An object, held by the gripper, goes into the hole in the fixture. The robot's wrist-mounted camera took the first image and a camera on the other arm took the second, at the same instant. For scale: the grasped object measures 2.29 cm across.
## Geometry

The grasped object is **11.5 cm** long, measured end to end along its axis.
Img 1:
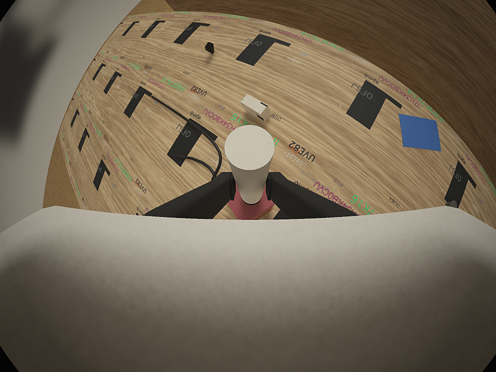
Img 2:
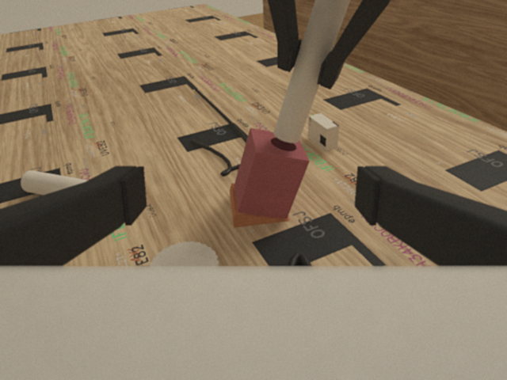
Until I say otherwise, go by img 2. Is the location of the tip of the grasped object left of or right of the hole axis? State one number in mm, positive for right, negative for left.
0
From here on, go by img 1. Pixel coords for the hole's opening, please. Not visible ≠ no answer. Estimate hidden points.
[251, 194]
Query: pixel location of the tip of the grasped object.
[251, 193]
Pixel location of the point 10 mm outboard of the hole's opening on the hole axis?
[251, 192]
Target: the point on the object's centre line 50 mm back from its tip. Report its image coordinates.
[250, 181]
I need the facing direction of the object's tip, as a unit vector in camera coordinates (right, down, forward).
[0.01, 0.23, 0.97]
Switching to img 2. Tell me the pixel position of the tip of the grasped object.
[286, 136]
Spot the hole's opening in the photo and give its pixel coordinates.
[283, 144]
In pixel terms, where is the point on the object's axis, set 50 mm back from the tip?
[305, 79]
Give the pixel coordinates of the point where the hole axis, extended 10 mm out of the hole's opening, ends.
[287, 133]
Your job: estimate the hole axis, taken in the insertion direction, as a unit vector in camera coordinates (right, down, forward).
[-0.25, 0.81, 0.54]
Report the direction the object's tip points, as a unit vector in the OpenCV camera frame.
[-0.25, 0.81, 0.54]
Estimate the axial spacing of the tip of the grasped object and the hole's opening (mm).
8 mm
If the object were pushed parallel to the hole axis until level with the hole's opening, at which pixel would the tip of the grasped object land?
[283, 144]
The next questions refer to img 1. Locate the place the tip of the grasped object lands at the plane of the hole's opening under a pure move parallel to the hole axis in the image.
[251, 194]
